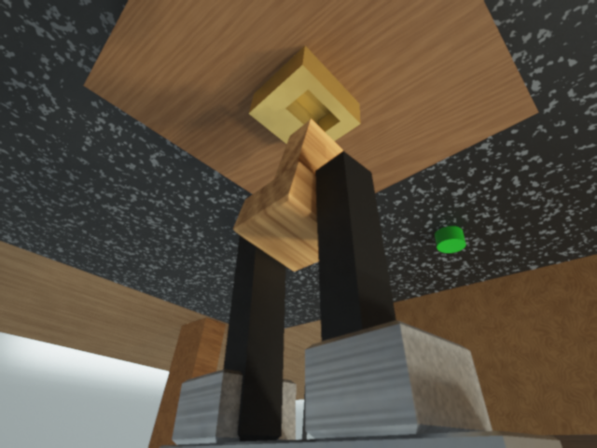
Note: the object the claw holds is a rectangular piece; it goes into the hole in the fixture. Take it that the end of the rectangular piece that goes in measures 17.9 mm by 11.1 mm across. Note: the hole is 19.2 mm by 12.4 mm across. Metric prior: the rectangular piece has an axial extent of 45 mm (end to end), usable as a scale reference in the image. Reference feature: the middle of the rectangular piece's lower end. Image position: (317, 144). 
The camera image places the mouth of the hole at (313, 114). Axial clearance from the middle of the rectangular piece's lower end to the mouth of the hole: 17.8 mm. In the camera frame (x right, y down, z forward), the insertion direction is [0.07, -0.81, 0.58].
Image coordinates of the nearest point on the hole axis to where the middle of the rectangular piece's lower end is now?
(310, 145)
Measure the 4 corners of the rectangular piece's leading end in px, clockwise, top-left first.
(289, 135), (310, 118), (345, 152), (323, 166)
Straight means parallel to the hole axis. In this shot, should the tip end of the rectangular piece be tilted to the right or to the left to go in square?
It should be tilted to the left.
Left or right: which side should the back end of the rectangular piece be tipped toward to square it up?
Right
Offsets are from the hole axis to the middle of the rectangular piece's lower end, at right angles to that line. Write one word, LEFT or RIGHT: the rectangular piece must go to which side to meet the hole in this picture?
LEFT
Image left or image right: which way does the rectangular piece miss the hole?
Image right
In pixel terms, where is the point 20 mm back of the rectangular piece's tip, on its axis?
(307, 181)
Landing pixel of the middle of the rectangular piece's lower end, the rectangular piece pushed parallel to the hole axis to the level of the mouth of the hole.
(319, 113)
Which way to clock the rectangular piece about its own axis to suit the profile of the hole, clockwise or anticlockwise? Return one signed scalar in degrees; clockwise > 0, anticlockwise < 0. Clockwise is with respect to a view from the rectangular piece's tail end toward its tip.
2.5
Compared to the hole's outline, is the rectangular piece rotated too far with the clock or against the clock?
against
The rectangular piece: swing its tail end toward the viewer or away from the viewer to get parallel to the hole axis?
away
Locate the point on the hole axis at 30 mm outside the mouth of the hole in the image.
(309, 169)
